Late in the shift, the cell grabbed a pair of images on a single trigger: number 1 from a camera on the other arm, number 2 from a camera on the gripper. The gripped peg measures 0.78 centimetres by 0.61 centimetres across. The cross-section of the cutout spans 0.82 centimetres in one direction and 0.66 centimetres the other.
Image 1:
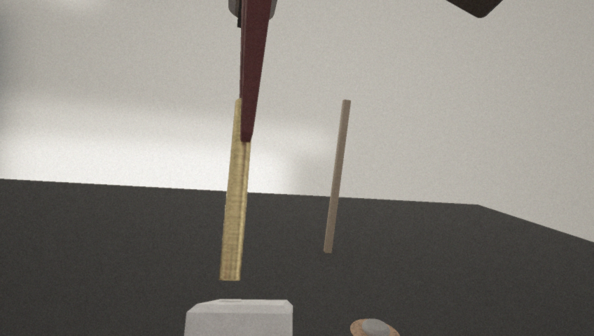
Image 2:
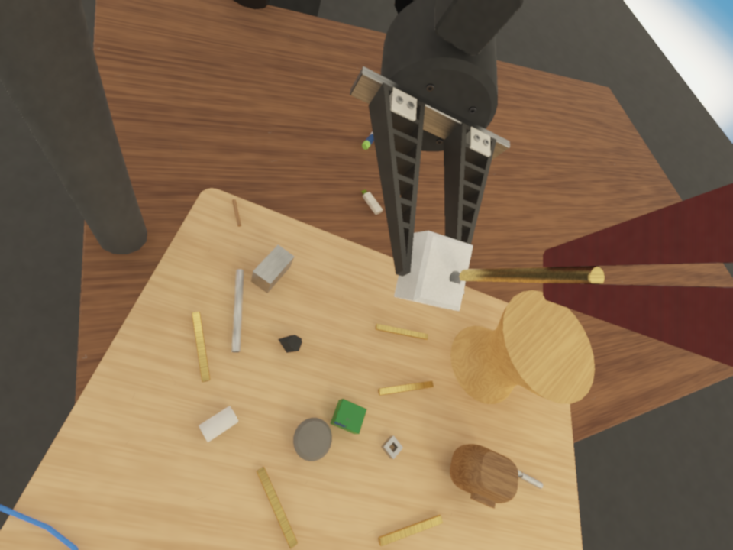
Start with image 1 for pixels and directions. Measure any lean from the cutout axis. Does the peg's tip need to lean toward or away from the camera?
It needs to lean toward the camera.
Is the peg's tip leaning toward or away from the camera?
It's leaning away from the camera.
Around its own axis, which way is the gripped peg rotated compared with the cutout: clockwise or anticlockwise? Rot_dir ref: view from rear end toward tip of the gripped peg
anticlockwise
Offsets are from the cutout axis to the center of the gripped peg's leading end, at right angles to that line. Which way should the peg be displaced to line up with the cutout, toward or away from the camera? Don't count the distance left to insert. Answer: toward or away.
away
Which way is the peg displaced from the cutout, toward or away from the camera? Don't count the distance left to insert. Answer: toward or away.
toward
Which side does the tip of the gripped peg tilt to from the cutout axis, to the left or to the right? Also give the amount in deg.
left, 1 degree
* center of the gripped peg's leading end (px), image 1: [229, 280]
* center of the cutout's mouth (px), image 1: [229, 301]
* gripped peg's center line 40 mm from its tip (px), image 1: [238, 171]
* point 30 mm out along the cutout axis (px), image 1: [235, 216]
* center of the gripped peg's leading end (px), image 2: [465, 276]
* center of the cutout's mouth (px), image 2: [455, 278]
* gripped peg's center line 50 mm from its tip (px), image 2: [547, 277]
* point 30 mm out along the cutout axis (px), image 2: [496, 281]
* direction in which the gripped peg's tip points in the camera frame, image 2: [-0.38, 0.00, 0.93]
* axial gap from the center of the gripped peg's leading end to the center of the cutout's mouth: 0.0070 m
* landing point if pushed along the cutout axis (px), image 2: [456, 276]
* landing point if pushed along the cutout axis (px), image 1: [228, 301]
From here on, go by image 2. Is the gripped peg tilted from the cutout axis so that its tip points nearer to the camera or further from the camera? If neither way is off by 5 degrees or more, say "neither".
neither
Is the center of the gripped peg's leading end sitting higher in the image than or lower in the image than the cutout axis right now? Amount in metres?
higher, 0.0012 m
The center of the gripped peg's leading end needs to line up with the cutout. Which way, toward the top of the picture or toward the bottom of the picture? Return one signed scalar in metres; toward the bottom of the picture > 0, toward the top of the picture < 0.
+0.0012
